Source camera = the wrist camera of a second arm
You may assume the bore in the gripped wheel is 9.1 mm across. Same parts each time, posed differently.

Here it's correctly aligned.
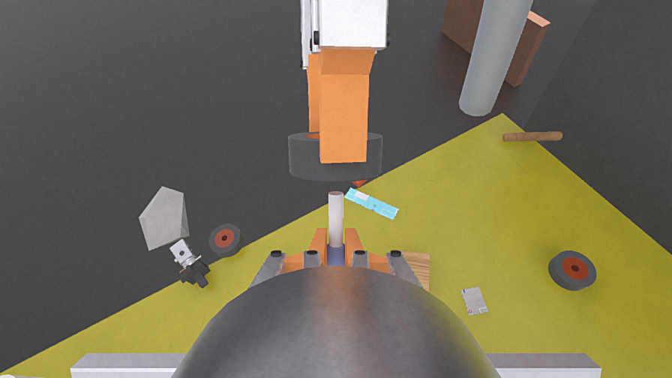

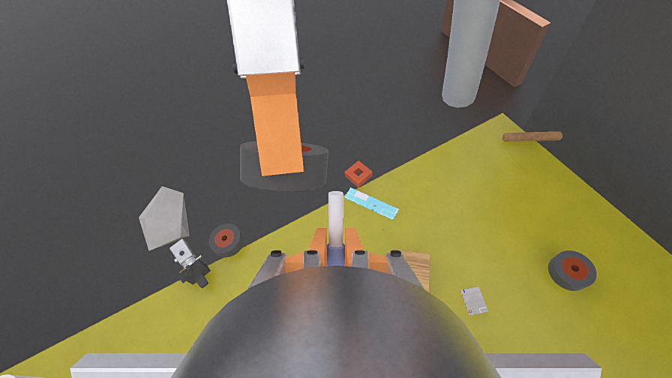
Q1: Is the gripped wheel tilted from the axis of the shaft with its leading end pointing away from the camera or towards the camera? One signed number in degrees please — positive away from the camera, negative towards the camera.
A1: 1

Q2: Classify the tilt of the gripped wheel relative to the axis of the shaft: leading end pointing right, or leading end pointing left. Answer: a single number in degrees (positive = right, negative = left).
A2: -5

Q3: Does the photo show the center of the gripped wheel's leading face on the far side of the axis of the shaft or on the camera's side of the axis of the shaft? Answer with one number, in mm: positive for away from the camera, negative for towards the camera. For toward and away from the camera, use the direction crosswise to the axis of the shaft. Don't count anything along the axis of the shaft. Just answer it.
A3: 13.8

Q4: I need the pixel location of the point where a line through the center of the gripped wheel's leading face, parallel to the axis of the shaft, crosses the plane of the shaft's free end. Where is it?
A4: (284, 187)

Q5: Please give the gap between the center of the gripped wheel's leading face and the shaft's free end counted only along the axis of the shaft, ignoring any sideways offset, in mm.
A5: 4.4 mm

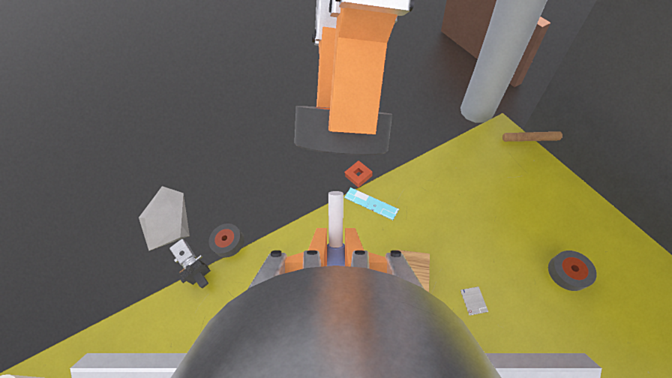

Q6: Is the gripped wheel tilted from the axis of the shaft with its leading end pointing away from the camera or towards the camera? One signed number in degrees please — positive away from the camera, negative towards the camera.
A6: 0

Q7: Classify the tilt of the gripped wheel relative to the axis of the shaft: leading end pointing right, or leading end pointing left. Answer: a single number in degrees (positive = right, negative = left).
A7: -5

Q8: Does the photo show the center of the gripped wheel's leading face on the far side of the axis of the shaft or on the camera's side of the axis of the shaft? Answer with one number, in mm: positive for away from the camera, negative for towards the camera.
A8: -0.2

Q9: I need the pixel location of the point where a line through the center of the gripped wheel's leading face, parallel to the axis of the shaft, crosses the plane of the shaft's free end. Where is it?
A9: (341, 193)

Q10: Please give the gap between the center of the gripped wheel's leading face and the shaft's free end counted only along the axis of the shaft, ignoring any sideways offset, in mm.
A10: 24.6 mm

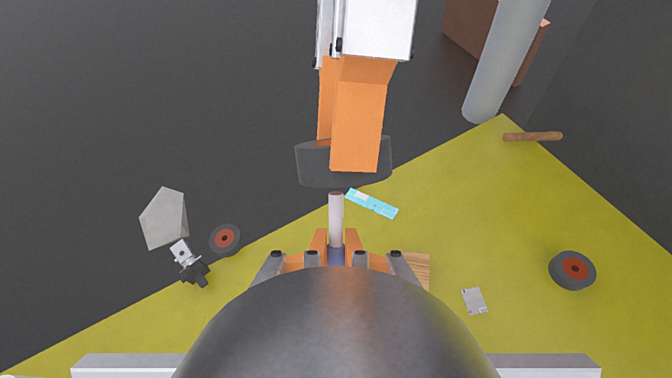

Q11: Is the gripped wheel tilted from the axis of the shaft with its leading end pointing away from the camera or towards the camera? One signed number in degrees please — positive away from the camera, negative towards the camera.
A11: -1

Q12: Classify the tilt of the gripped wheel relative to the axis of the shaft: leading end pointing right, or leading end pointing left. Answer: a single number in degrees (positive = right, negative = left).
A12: 6

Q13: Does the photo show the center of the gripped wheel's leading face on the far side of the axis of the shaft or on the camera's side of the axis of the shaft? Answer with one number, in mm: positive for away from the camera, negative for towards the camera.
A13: -4.1

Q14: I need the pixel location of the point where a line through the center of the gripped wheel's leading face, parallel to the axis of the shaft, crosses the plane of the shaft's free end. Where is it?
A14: (345, 195)

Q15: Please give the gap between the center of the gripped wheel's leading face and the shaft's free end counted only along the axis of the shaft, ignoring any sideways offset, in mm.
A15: 9.7 mm

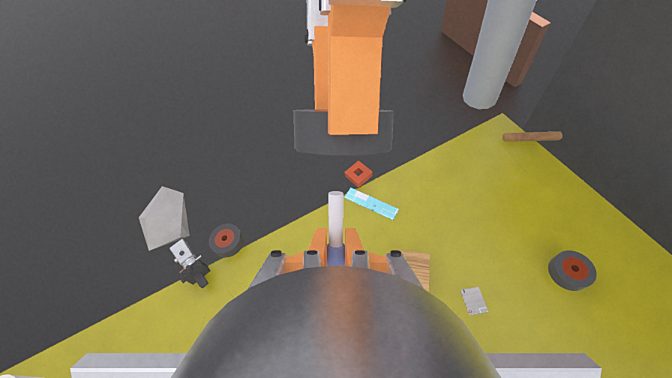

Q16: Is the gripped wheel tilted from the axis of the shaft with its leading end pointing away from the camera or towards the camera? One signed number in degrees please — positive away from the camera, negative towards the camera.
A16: 0

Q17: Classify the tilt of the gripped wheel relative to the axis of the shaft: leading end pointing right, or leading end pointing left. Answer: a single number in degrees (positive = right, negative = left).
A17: 0

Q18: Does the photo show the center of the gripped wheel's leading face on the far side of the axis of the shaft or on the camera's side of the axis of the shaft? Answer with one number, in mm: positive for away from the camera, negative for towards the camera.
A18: -6.1

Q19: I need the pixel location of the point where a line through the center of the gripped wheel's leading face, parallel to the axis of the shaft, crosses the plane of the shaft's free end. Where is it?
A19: (343, 196)

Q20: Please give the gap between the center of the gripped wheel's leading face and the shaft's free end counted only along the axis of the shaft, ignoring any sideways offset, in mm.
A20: 24.5 mm

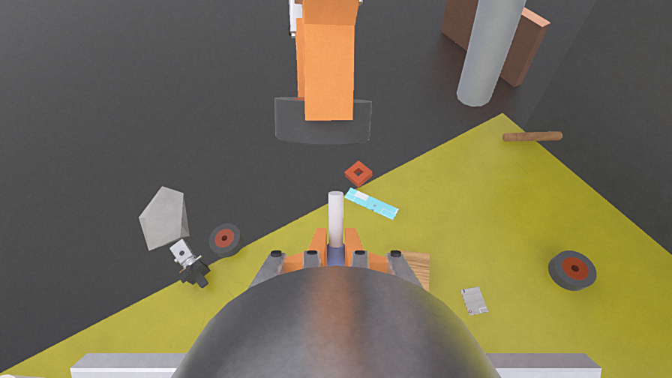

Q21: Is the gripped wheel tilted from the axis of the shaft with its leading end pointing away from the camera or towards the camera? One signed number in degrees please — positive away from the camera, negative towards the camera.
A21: 2

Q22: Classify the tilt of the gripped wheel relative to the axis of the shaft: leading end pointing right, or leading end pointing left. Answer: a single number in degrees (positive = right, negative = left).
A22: -2

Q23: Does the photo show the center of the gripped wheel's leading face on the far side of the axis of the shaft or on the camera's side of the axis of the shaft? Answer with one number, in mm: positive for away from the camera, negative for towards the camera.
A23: 0.3

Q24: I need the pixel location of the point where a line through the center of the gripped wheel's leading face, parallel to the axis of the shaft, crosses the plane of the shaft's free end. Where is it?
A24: (323, 193)

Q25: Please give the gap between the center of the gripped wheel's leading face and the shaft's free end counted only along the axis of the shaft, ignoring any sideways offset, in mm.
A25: 29.6 mm

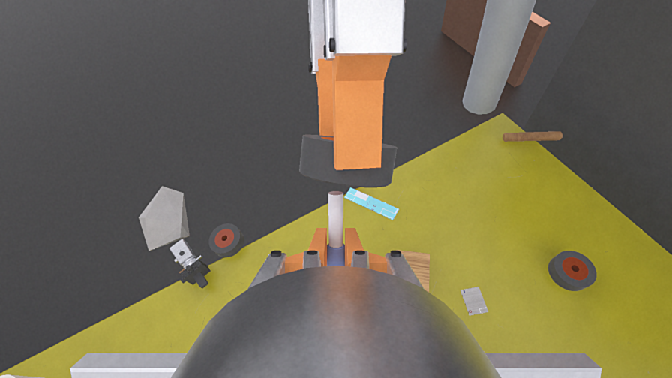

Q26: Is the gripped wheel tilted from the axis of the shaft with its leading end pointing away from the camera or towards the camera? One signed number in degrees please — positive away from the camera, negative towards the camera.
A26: -3

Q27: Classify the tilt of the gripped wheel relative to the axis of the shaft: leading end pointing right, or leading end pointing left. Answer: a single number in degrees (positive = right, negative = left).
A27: -7

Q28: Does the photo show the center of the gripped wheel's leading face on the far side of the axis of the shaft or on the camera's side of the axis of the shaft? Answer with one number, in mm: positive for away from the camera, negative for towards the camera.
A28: -2.5

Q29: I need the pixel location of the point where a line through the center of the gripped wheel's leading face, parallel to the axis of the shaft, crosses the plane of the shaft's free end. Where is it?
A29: (345, 194)

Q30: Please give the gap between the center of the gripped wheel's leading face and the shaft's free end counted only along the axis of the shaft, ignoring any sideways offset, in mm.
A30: 9.4 mm

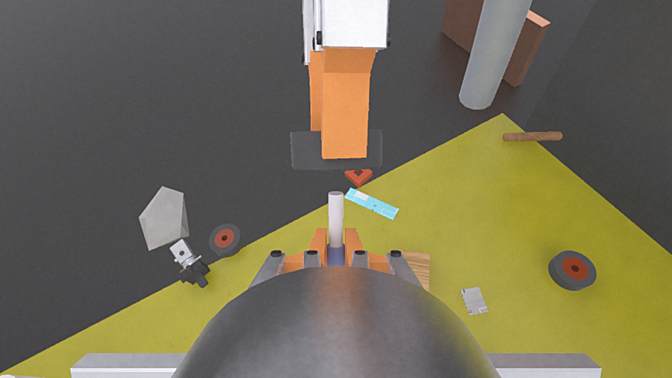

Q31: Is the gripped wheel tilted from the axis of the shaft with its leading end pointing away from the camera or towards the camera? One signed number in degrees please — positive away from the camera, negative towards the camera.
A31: -7

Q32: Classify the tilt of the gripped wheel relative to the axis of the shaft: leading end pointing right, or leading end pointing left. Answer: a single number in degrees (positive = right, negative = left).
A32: 1

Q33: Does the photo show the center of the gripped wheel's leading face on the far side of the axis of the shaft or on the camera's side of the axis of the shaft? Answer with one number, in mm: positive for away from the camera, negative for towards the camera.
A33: 3.5

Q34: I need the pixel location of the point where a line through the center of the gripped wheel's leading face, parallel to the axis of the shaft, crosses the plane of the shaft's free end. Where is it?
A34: (337, 191)

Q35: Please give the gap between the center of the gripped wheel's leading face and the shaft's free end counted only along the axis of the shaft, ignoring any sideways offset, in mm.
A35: 13.7 mm
